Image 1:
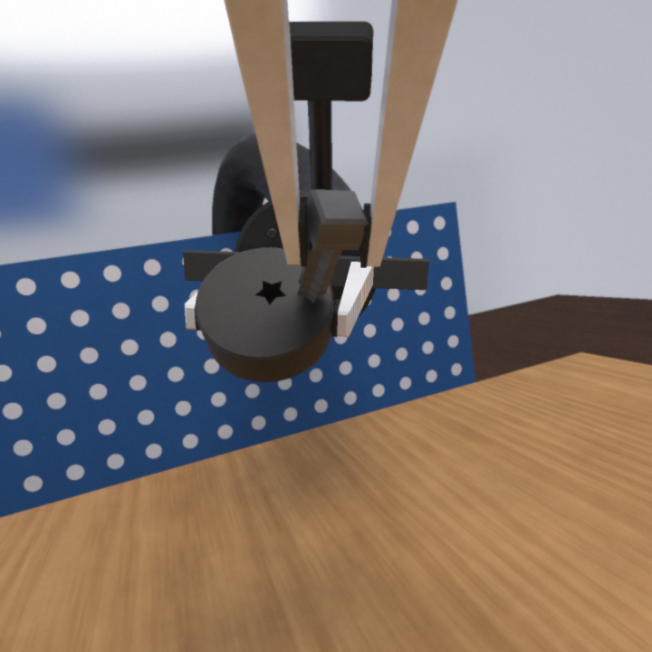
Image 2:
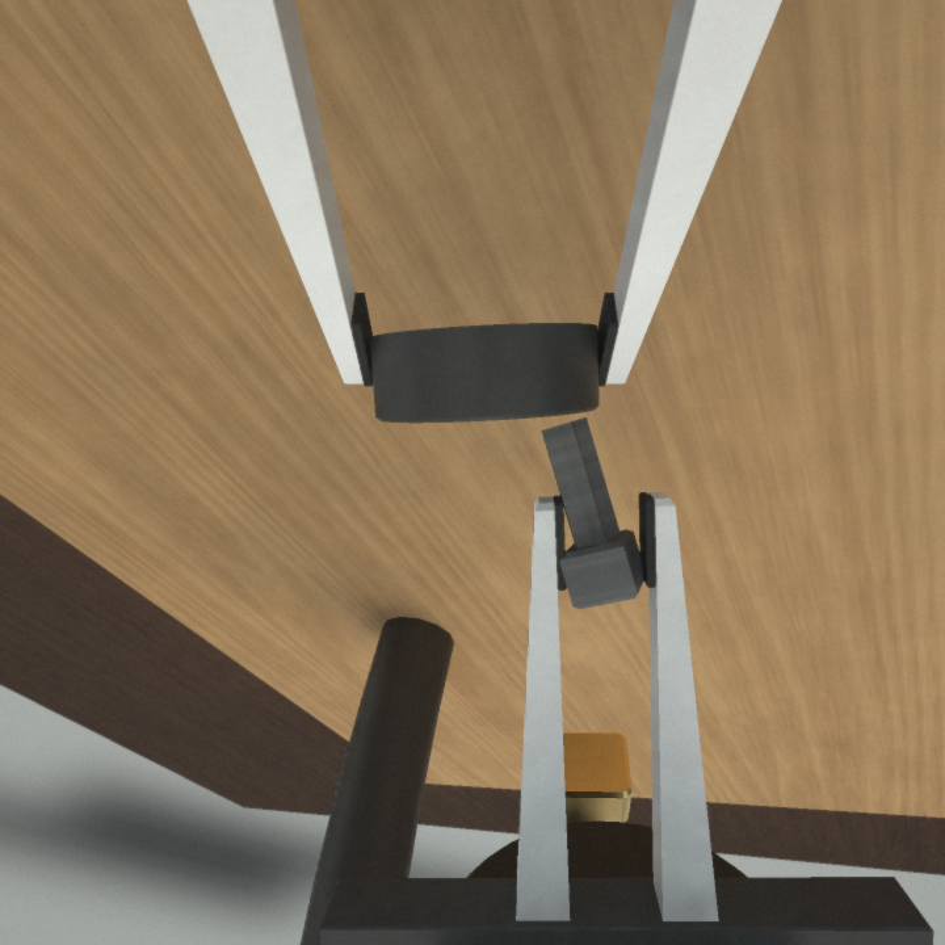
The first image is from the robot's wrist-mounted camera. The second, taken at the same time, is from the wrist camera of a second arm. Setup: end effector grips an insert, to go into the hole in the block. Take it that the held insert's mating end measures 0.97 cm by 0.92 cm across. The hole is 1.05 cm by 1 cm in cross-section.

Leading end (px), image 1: x=310, y=291
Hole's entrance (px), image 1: x=271, y=291
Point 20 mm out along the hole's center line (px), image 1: x=264, y=250
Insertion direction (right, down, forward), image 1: [-0.02, 0.53, 0.85]
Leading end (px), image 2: x=561, y=424
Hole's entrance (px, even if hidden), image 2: x=495, y=414
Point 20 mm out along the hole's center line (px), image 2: x=500, y=513
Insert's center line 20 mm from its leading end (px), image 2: x=589, y=520
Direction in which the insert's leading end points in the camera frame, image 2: [-0.29, -0.96, -0.04]
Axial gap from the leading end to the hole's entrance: 3 mm
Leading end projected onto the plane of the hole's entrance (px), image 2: x=561, y=410
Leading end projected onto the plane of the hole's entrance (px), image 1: x=310, y=296
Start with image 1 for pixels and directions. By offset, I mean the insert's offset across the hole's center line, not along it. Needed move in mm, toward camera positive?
-3 mm
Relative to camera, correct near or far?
Far
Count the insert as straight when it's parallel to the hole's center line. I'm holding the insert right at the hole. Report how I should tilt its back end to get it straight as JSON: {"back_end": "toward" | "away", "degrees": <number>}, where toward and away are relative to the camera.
{"back_end": "toward", "degrees": 3}
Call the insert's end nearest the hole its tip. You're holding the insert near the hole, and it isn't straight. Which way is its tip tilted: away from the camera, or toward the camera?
toward
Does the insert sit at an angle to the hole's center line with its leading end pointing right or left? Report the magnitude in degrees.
15° left
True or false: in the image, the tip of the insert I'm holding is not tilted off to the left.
False
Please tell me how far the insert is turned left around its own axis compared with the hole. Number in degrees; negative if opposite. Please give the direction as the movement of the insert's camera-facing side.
-16
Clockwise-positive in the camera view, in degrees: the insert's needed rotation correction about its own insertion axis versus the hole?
16°
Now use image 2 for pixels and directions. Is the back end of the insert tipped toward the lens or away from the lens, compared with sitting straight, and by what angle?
Toward the lens, 5°
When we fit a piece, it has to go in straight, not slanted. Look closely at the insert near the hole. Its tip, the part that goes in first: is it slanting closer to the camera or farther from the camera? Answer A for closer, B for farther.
B
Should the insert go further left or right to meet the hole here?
left
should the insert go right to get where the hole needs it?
no
